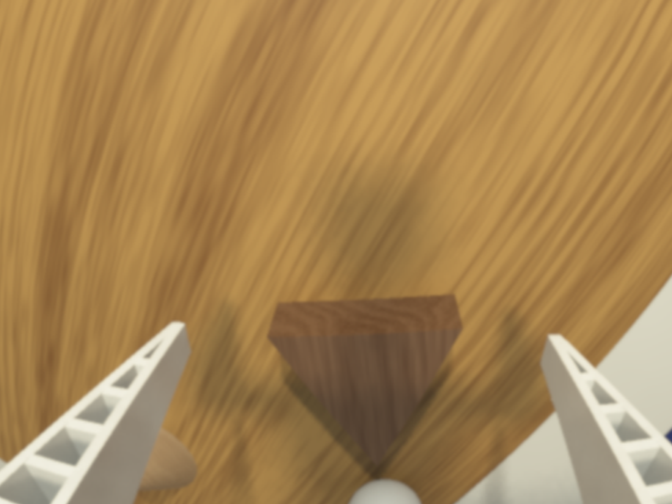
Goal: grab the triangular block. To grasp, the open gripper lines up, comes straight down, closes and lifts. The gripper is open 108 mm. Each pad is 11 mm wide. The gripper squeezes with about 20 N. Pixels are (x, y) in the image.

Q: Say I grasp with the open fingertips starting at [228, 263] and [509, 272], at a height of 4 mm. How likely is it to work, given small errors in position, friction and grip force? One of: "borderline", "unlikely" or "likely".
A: unlikely
